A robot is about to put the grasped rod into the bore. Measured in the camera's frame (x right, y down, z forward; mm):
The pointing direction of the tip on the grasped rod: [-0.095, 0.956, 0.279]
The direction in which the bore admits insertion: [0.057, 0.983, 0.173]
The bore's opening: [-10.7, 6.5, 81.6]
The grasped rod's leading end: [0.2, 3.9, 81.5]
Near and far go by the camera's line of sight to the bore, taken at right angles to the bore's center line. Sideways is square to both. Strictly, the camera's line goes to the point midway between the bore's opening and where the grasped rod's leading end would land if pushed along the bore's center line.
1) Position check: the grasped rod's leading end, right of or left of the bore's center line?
Right
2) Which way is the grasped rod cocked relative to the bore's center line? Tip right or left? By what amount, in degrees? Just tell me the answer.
Left, 8°
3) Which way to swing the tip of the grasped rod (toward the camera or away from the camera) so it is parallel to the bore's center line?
Toward
